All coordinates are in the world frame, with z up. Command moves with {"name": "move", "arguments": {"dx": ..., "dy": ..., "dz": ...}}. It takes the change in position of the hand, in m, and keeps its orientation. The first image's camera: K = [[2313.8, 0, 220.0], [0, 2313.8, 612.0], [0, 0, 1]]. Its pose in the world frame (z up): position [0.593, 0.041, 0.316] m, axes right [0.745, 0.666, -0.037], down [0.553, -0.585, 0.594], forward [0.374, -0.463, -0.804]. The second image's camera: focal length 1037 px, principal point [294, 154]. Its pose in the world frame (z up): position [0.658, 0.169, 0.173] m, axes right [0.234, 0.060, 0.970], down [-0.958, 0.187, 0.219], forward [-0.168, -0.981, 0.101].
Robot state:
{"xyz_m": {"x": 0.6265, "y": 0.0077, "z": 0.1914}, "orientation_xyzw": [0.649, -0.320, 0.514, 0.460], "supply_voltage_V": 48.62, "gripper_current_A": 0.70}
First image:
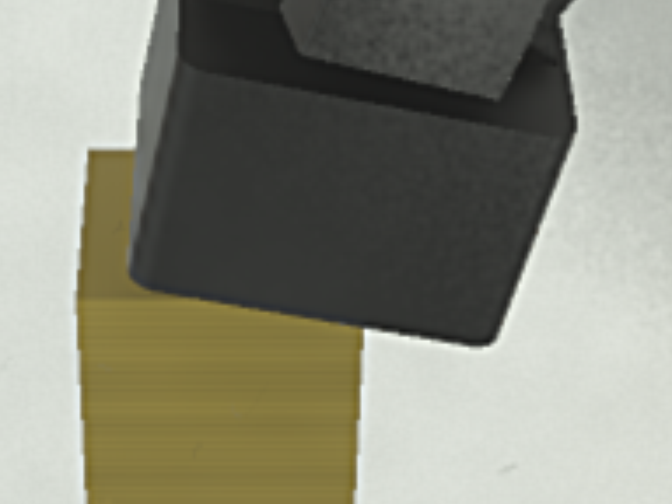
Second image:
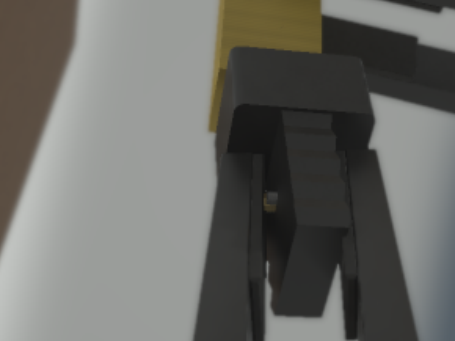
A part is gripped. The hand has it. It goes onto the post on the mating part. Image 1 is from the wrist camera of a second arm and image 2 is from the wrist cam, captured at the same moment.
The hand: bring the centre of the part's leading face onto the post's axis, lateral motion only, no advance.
{"name": "move", "arguments": {"dx": -0.0045, "dy": -0.0036, "dz": -0.0031}}
